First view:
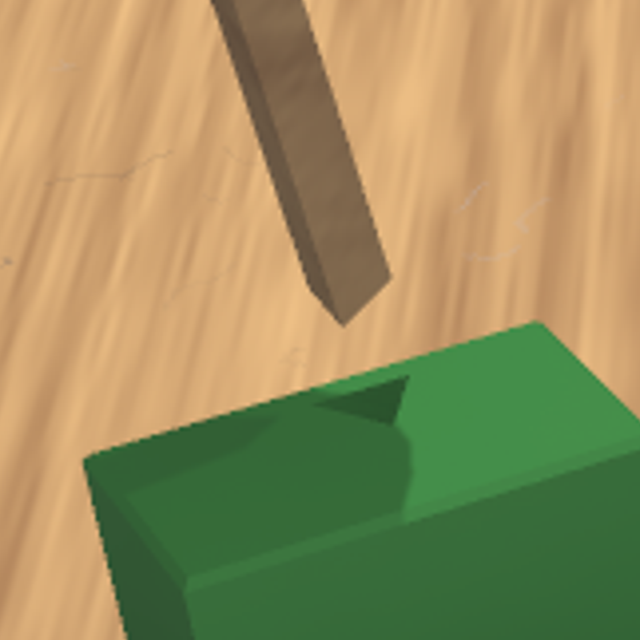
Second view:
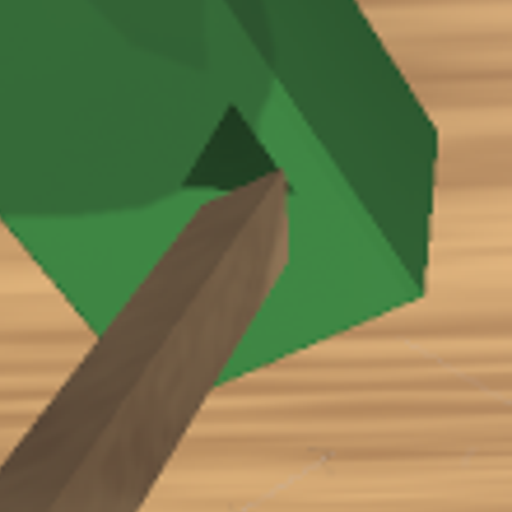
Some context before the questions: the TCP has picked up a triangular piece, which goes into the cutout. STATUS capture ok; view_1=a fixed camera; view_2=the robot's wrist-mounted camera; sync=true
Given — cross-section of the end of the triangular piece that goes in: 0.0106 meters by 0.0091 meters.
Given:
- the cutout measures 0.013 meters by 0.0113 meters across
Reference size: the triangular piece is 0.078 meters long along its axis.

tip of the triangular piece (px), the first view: (349, 302)
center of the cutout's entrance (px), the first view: (371, 401)
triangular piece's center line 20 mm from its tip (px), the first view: (305, 171)
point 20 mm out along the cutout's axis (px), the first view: (343, 259)
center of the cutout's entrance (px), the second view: (235, 161)
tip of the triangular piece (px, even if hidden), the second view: (260, 207)
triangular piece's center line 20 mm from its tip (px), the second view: (188, 313)
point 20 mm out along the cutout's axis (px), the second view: (199, 265)
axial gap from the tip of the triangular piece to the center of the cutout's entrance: 12 mm
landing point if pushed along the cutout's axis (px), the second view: (277, 150)
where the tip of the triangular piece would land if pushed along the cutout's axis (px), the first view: (365, 383)
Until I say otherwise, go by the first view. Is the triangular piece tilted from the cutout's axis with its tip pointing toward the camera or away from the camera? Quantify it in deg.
8.3 degrees away
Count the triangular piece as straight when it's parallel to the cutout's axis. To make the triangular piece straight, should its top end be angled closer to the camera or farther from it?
It should be angled farther from the camera.
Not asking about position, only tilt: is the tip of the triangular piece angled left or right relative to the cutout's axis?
right
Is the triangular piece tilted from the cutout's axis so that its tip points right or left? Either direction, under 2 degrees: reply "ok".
right
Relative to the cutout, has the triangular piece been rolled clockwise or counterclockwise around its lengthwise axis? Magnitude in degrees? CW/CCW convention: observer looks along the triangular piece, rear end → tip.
28.6 degrees clockwise
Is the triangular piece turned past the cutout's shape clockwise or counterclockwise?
clockwise
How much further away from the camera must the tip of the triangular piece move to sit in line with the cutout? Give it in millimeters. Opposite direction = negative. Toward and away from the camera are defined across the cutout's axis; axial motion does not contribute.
-5
